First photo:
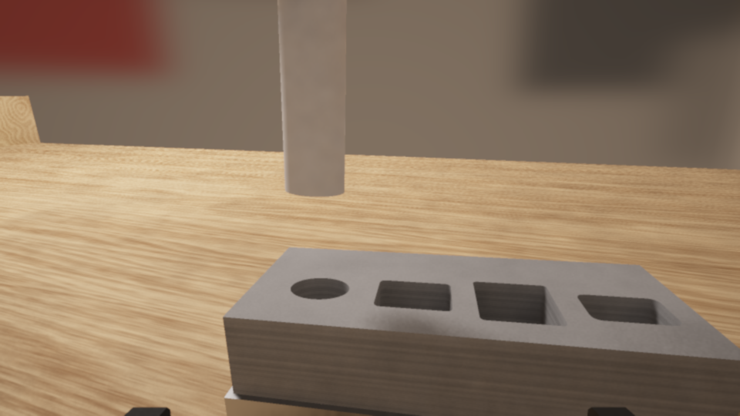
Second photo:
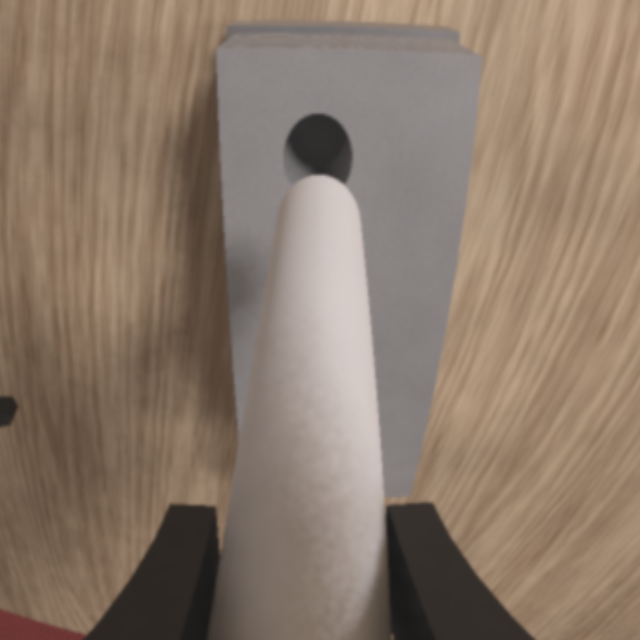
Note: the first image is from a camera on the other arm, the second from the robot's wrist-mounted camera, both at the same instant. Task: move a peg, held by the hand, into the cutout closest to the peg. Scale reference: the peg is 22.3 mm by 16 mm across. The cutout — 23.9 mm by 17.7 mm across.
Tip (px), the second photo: [318, 229]

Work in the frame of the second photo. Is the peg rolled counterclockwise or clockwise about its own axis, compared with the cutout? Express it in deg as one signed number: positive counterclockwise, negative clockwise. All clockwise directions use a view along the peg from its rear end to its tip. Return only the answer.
0
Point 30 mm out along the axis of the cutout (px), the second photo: [318, 206]
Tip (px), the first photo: [314, 190]
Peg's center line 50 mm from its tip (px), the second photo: [310, 435]
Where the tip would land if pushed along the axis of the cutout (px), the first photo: [320, 288]
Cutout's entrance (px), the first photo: [319, 288]
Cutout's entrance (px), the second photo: [317, 158]
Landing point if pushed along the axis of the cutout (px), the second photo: [317, 159]
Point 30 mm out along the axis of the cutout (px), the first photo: [315, 216]
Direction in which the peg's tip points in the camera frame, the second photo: [0.06, -0.49, 0.87]

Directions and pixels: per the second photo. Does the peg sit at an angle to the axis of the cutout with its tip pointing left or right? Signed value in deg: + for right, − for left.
1
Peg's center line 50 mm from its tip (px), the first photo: [312, 44]

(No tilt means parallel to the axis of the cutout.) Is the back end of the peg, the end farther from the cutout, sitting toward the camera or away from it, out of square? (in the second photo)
Away from it

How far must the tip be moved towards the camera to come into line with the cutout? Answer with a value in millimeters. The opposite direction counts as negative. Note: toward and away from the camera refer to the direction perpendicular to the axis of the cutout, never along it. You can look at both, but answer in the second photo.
0.2
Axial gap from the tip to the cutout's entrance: 40.2 mm
